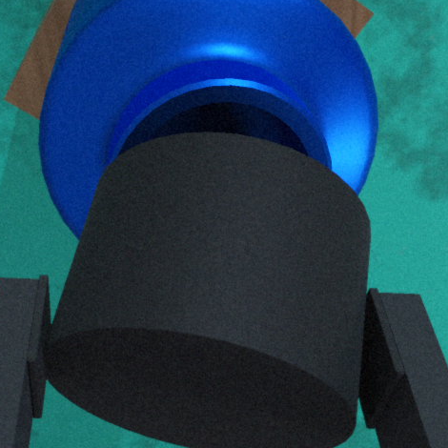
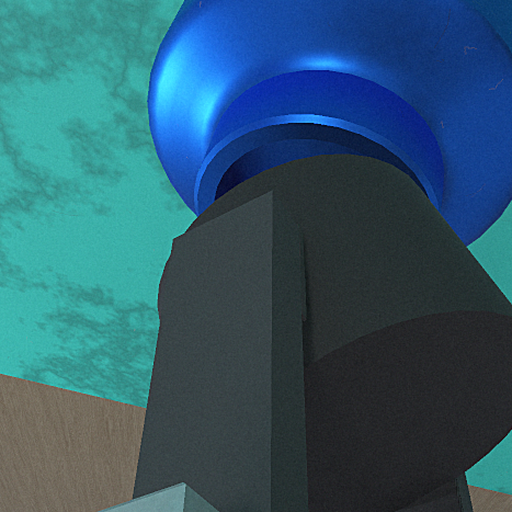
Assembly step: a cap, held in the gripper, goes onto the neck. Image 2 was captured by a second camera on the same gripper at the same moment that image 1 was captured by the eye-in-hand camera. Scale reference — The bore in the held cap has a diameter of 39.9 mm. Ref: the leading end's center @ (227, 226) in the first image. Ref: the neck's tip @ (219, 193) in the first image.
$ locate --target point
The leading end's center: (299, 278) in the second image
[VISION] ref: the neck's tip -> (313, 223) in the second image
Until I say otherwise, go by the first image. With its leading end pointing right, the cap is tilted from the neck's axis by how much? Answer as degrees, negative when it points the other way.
21

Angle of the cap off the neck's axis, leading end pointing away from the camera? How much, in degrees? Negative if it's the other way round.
-23
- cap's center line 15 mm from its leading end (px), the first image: (211, 308)
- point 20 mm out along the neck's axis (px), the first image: (234, 252)
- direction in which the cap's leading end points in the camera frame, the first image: [0.22, -0.85, 0.48]
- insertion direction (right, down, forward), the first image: [-0.02, -0.54, 0.84]
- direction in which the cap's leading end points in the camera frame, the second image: [-0.34, -0.70, 0.63]
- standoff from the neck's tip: 11.9 mm
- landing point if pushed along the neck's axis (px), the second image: (313, 224)
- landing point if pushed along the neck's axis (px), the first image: (219, 193)
